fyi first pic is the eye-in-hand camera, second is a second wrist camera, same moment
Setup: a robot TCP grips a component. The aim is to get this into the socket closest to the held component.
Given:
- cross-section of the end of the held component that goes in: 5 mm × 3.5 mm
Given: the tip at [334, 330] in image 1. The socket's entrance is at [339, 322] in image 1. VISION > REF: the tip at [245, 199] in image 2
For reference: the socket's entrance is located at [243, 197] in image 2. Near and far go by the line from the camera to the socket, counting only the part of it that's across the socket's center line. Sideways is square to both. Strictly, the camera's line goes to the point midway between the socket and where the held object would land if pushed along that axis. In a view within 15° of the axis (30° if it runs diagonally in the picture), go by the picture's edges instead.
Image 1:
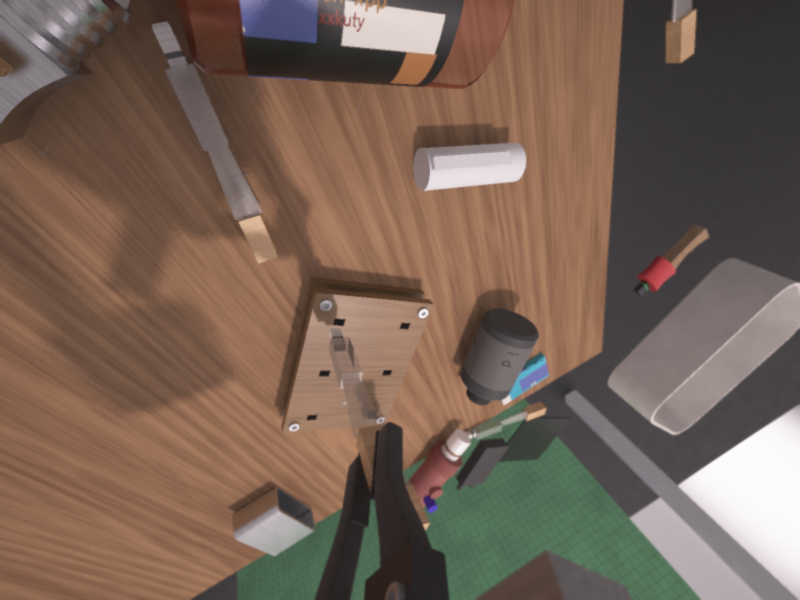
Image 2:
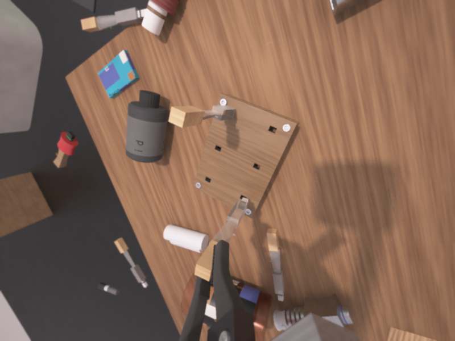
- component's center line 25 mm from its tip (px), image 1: [345, 363]
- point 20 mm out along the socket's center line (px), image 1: [349, 346]
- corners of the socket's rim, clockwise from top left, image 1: [334, 318], [345, 319], [343, 326], [332, 325]
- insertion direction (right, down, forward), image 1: [-0.37, -0.51, 0.77]
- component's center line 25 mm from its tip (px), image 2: [236, 214]
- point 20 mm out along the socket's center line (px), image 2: [235, 207]
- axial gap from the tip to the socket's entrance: 4.5 mm
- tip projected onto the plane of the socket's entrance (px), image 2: [247, 197]
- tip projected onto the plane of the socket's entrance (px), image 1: [332, 325]

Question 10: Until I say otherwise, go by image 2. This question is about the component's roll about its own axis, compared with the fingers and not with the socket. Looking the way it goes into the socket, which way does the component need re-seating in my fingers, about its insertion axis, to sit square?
Clockwise

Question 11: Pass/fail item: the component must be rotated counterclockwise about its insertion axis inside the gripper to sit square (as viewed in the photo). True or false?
False

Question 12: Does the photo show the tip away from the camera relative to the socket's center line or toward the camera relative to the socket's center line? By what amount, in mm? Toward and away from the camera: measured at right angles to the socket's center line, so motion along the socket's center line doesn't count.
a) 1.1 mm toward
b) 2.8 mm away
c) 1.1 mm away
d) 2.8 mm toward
d

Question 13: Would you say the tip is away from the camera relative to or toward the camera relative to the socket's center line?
toward

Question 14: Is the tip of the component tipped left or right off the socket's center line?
left

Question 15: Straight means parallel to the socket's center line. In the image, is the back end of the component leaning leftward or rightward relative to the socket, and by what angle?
Rightward, 3°

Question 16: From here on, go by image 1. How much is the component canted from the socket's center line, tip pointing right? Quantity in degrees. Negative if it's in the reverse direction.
2

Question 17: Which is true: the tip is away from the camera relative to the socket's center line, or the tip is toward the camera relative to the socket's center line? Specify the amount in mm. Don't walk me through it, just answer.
0.3 mm away
